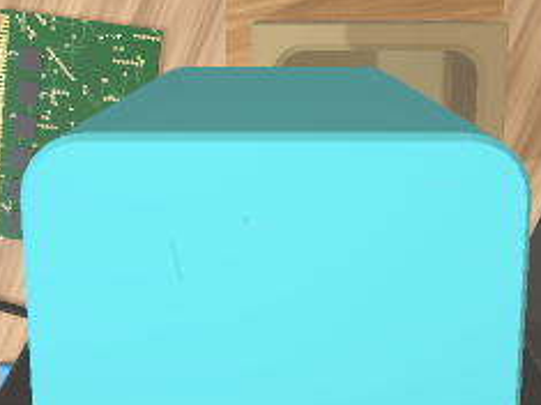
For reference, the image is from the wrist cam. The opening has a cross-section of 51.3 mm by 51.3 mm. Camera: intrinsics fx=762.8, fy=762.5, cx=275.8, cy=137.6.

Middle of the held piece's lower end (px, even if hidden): x=276, y=187
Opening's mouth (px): x=377, y=150
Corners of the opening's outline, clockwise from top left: x=279, y=51, x=480, y=51, x=472, y=244, x=279, y=244
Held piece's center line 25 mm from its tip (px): x=276, y=220
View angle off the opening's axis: 13°
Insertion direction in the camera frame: [0.00, -0.17, 0.99]
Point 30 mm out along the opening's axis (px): x=395, y=175
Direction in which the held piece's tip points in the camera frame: [0.00, -0.17, 0.99]
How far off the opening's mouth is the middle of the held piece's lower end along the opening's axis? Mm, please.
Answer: Unclear when looking along the axis: probably 37 to 58 mm. A side view would help.
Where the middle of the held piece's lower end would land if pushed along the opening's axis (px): x=276, y=151
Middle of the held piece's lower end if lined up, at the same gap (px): x=402, y=185
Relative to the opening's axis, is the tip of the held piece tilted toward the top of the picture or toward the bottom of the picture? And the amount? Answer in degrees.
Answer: 0°
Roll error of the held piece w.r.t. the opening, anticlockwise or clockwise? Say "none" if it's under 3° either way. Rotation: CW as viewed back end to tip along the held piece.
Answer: none
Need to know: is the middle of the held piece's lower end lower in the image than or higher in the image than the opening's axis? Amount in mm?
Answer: 0 mm
